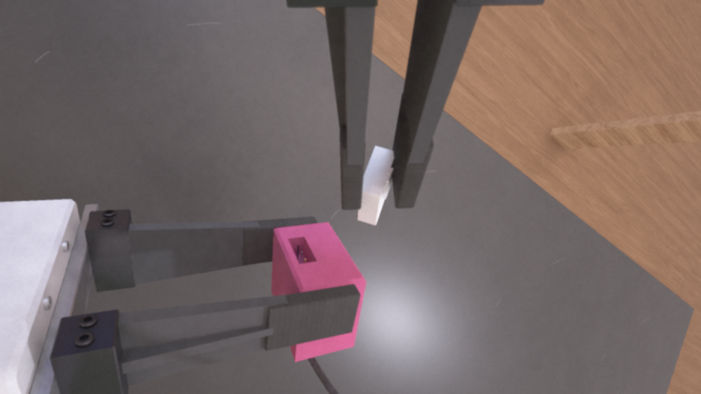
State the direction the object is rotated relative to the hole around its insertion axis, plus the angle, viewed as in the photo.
clockwise, 39°
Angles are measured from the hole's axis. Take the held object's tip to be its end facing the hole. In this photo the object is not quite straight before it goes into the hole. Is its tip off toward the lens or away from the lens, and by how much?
Away from the lens, 32°
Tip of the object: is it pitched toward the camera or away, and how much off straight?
Away, 32°
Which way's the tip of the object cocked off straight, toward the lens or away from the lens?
Away
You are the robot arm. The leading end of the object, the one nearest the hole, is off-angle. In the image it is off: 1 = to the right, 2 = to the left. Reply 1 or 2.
1
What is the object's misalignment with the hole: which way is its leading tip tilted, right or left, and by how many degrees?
Right, 4 degrees
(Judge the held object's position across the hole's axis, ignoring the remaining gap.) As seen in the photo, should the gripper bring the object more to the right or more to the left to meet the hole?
It should bring it more to the left.
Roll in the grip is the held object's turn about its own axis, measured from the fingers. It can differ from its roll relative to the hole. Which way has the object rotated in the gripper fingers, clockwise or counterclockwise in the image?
Clockwise
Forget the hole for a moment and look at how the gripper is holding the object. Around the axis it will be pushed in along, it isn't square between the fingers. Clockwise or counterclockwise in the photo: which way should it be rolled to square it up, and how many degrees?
counterclockwise, 21 degrees
